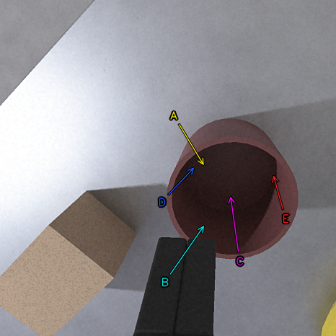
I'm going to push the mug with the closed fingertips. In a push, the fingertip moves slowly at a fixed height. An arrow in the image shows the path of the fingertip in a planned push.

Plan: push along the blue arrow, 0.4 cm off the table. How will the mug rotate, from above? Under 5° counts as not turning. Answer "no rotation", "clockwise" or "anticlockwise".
clockwise
